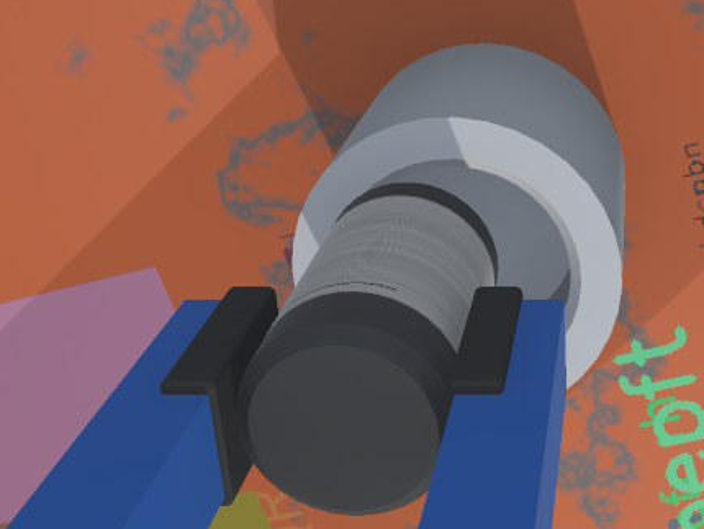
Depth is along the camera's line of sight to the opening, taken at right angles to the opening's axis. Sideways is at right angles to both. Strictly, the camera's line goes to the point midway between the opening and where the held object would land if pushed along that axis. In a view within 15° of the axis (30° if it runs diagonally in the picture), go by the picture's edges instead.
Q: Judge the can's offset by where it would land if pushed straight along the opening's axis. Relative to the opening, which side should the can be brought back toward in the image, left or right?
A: Right
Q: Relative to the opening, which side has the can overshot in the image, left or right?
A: Left
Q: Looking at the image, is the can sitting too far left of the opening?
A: Yes
